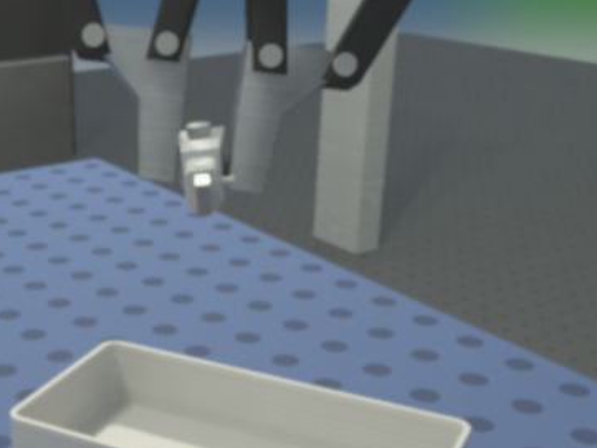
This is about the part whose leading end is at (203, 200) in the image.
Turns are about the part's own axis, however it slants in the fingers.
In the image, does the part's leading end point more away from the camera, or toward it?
toward
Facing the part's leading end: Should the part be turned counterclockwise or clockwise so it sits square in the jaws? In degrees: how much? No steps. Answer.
clockwise, 14 degrees
